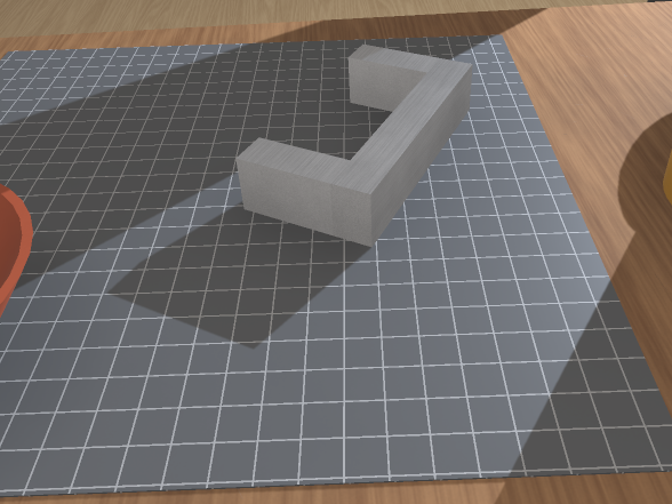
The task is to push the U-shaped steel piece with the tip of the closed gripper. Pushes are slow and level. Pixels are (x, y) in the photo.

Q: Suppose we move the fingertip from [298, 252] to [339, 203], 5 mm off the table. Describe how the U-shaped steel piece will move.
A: It slides along with almost no turn.
